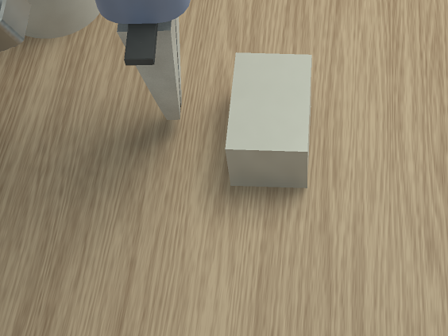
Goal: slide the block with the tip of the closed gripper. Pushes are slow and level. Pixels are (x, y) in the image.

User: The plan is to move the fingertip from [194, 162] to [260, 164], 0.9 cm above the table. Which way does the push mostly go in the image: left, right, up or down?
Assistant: right

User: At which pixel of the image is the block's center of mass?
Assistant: [271, 119]

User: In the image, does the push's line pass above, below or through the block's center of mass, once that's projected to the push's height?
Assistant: Below it

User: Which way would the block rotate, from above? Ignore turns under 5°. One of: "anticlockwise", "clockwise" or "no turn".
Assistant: anticlockwise
